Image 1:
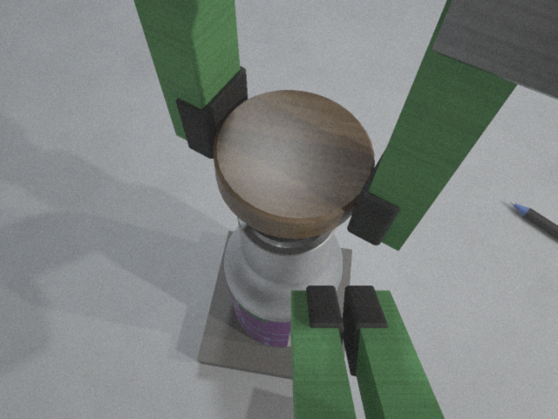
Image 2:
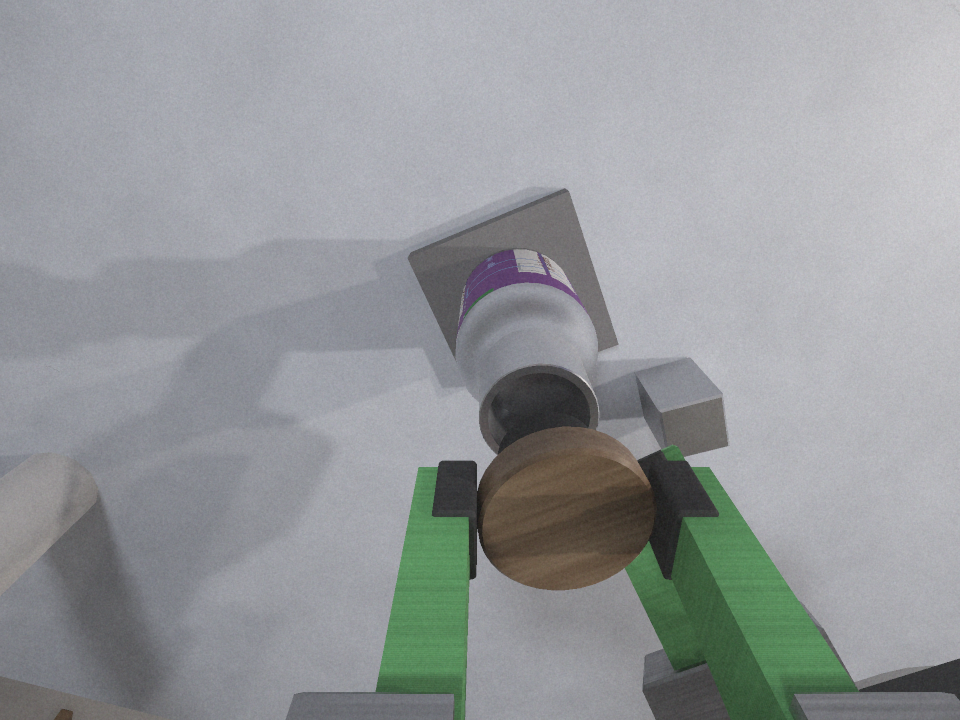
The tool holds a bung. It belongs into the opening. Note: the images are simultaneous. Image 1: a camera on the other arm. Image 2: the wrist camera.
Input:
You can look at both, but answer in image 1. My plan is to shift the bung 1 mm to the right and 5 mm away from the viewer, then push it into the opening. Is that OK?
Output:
No. Tilt the bung's back end 3° to the left, pivoting on its leading end. Then make that move, and slide it straight in.
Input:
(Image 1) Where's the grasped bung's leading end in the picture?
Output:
[285, 202]
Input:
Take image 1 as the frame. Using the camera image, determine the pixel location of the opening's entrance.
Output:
[287, 208]
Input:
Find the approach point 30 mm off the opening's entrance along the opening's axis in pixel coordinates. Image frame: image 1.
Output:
[291, 159]
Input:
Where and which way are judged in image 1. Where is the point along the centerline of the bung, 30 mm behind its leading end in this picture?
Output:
[295, 149]
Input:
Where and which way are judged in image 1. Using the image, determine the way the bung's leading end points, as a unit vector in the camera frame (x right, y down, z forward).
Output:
[-0.07, 0.46, 0.88]
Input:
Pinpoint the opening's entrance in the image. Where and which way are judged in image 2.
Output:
[539, 419]
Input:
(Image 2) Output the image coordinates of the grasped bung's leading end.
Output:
[547, 455]
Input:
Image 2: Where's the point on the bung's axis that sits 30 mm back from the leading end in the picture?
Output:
[568, 525]
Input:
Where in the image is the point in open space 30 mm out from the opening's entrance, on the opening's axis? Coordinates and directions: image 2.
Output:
[550, 477]
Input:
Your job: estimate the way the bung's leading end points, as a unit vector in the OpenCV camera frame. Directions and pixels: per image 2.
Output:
[-0.06, -0.41, 0.91]
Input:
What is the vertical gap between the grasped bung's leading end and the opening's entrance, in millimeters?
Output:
13 mm
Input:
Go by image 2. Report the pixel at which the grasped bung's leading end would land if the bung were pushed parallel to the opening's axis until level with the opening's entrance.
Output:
[542, 432]
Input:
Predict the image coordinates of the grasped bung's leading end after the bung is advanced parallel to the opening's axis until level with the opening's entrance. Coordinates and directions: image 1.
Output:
[284, 219]
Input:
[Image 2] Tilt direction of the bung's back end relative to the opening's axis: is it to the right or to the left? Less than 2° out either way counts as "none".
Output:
Right
